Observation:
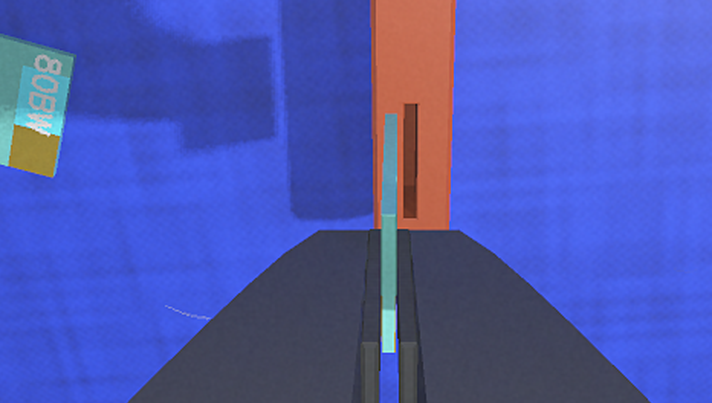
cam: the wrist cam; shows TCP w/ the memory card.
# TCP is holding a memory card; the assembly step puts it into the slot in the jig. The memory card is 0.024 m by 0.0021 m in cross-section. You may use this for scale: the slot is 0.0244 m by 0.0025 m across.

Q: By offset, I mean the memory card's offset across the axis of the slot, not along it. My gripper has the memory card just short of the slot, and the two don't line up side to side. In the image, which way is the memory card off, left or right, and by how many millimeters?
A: Left, 3.5 mm

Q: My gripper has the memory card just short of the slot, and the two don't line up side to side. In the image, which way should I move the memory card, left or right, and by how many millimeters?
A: Right, 3.5 mm

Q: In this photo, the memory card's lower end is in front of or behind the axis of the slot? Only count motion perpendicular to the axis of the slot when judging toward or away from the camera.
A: In front

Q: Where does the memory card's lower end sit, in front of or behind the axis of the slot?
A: In front

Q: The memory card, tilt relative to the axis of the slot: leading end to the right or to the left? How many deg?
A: 0.5° right

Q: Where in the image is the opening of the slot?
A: [410, 163]

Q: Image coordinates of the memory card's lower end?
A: [391, 174]

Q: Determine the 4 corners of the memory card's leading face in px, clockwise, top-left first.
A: [385, 112], [397, 113], [397, 232], [385, 232]

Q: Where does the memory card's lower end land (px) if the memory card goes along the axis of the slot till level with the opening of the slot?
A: [391, 147]

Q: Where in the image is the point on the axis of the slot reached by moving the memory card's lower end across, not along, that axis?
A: [411, 191]

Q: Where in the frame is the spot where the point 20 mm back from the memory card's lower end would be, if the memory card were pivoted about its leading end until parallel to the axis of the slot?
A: [391, 239]
